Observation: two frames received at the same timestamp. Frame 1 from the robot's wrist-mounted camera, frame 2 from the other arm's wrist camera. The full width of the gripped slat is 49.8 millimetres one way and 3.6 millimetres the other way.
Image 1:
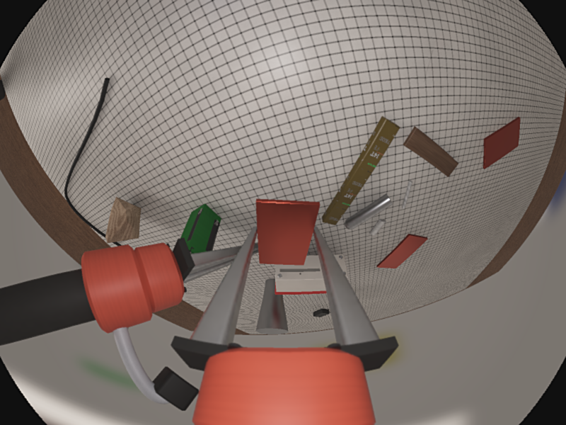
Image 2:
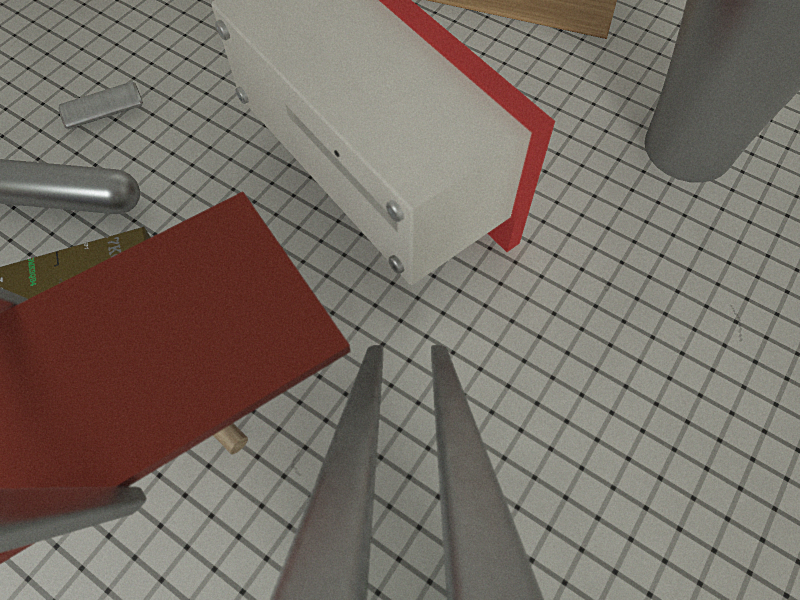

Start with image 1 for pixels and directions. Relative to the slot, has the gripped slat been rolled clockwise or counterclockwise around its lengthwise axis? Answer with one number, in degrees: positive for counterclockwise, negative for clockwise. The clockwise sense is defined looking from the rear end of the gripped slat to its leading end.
0
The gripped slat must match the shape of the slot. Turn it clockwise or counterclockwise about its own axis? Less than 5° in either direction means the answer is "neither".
neither
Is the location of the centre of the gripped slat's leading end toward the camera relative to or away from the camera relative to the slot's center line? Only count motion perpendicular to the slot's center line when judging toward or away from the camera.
Toward
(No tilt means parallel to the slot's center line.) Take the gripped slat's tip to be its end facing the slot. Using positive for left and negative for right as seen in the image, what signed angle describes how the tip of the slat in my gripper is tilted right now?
4°
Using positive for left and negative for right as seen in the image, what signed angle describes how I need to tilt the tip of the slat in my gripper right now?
-4°
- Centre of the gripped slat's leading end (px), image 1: [281, 263]
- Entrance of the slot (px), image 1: [300, 270]
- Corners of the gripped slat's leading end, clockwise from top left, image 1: [259, 260], [303, 262], [303, 265], [259, 263]
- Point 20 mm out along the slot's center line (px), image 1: [301, 262]
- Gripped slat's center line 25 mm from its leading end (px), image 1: [283, 250]
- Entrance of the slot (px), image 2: [339, 165]
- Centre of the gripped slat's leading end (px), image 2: [294, 267]
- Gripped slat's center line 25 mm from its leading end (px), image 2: [196, 320]
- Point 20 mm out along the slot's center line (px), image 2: [276, 203]
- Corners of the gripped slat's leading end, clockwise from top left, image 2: [243, 191], [350, 344], [351, 351], [246, 199]
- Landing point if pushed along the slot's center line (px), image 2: [390, 205]
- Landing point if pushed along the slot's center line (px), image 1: [282, 275]
